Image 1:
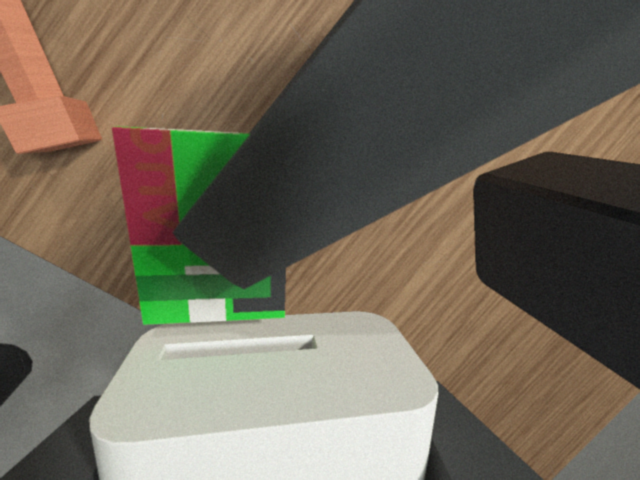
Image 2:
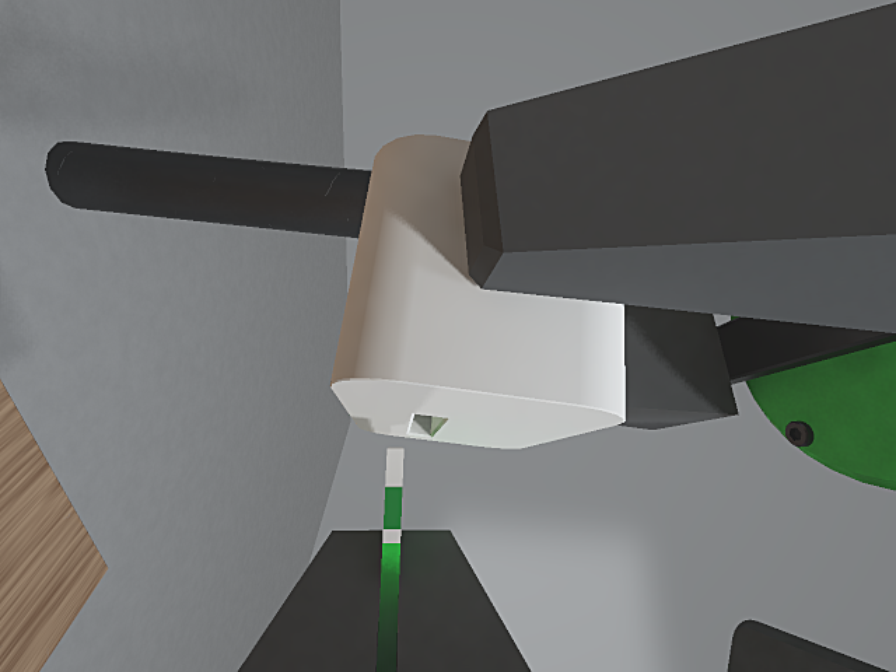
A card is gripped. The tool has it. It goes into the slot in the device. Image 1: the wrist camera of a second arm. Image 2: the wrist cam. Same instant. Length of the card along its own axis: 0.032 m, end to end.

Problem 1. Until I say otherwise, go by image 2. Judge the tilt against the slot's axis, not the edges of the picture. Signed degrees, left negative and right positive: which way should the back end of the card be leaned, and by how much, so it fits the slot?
-6°

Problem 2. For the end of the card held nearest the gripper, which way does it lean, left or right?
right

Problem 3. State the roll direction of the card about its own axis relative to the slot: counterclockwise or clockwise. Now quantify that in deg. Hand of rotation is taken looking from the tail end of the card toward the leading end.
0 deg

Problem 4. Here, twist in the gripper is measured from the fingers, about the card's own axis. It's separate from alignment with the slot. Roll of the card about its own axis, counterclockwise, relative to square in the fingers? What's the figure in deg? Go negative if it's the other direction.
0

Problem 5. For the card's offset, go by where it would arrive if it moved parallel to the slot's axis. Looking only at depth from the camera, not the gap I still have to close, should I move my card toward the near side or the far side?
Toward the near side.

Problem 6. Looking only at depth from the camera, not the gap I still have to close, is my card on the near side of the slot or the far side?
It's on the far side.
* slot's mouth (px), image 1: (241, 346)
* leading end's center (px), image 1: (217, 318)
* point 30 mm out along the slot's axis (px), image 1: (235, 171)
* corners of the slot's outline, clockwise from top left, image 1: (166, 345), (312, 336), (315, 347), (160, 358)
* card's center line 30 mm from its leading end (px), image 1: (206, 145)
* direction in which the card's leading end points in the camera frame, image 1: [-0.06, 0.93, 0.36]
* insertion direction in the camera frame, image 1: [-0.04, 0.96, 0.27]
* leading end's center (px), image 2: (395, 453)
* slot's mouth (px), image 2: (423, 428)
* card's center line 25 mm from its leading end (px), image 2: (387, 646)
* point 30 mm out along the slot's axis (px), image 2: (393, 671)
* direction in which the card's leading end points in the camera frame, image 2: [0.01, -0.95, 0.31]
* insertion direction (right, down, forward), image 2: [0.11, -0.94, 0.31]
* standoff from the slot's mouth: 3.8 mm
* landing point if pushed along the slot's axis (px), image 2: (398, 428)
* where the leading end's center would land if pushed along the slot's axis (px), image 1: (218, 336)
